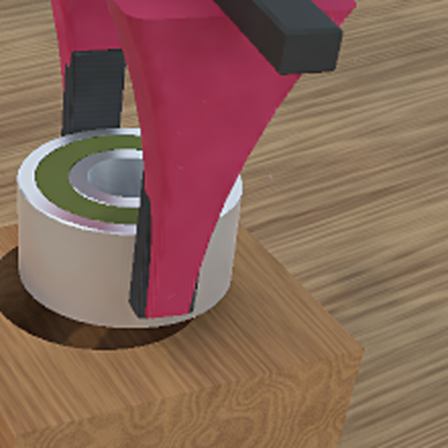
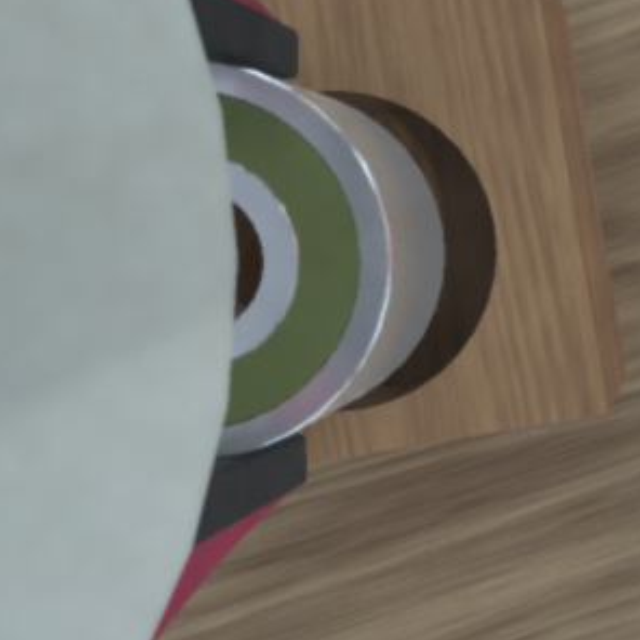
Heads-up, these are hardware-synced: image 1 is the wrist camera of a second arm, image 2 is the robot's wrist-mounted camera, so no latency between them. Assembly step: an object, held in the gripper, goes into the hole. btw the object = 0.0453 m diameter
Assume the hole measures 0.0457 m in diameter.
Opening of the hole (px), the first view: (96, 286)
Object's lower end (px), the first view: (125, 268)
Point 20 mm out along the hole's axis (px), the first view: (102, 201)
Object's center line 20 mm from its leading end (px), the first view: (129, 181)
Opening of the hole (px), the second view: (334, 251)
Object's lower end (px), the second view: (277, 253)
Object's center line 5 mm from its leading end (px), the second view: (258, 255)
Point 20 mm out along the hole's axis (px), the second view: (258, 251)
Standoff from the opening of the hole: 3.5 mm
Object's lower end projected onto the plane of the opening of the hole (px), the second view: (290, 253)
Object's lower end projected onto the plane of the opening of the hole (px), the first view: (123, 282)
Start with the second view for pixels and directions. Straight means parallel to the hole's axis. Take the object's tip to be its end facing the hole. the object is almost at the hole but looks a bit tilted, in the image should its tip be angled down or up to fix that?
its tip should be angled down.
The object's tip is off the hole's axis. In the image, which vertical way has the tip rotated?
Up
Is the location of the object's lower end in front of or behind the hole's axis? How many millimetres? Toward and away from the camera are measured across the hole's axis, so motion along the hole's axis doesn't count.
Behind, 6.2 mm
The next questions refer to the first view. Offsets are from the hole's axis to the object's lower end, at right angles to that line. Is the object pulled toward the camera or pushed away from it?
pushed
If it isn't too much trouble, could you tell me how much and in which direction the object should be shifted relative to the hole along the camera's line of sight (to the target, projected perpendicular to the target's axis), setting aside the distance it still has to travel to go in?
2.3 mm toward the camera
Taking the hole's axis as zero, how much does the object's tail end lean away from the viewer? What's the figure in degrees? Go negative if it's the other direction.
1
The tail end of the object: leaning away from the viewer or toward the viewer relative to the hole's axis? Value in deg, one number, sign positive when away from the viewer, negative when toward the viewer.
1
